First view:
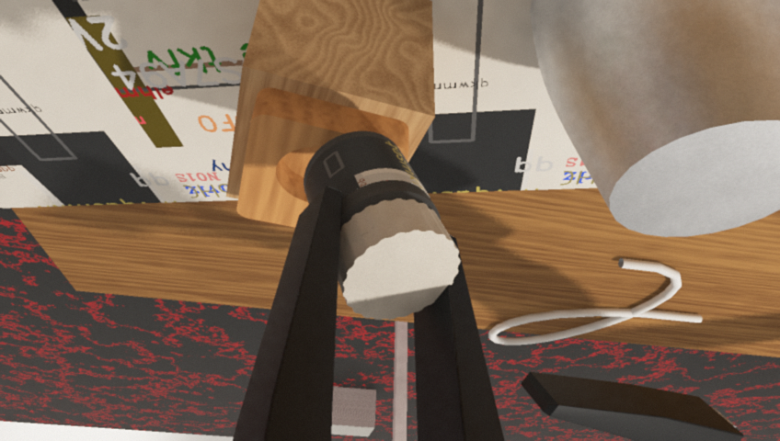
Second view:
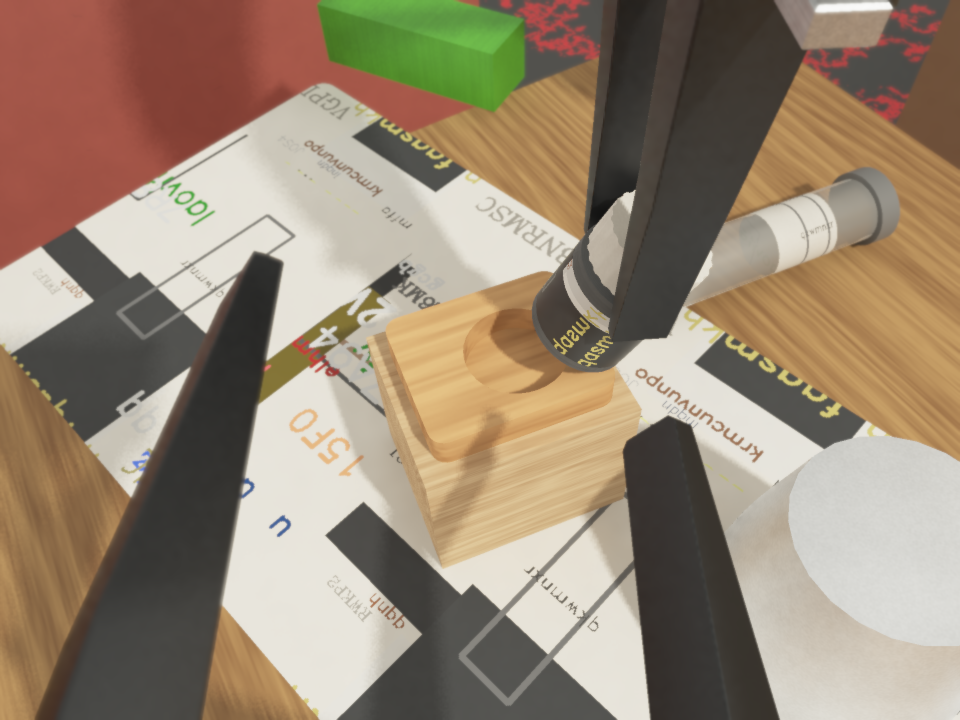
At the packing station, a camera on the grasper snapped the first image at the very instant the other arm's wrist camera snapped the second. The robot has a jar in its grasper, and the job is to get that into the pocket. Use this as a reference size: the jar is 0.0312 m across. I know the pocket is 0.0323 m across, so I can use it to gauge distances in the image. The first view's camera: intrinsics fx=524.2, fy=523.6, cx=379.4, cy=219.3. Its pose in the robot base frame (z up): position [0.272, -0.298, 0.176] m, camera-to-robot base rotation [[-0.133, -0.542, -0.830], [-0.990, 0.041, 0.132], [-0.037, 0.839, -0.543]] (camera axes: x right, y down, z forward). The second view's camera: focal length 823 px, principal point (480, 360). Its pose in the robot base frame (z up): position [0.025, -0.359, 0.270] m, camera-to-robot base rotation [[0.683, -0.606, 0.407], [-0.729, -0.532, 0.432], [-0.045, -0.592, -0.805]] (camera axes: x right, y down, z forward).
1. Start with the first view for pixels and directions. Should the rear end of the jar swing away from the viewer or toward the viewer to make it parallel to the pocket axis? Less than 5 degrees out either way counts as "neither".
away
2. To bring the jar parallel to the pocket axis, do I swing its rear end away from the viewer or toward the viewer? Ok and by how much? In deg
19.4 degrees away
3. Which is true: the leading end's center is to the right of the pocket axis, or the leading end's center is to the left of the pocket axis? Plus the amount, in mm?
9.0 mm right
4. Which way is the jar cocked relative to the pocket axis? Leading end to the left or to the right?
left
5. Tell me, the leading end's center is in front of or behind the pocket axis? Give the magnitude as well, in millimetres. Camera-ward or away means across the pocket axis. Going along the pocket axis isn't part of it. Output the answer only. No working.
15.4 mm in front
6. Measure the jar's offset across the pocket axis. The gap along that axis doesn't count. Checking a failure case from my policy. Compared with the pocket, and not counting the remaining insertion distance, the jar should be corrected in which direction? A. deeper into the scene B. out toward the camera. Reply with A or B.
A
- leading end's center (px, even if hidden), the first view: (353, 173)
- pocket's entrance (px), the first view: (324, 178)
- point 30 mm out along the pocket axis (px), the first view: (314, 256)
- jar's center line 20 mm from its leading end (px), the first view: (372, 213)
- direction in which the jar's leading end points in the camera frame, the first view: [-0.30, -0.62, 0.73]
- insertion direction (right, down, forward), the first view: [0.04, -0.84, 0.54]
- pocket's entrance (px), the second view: (516, 349)
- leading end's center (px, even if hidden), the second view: (576, 329)
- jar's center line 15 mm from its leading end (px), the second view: (602, 301)
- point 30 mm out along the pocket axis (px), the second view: (515, 283)
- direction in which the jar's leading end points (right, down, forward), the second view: [-0.38, 0.48, 0.79]
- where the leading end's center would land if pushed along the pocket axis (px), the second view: (575, 346)
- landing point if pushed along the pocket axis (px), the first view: (355, 151)
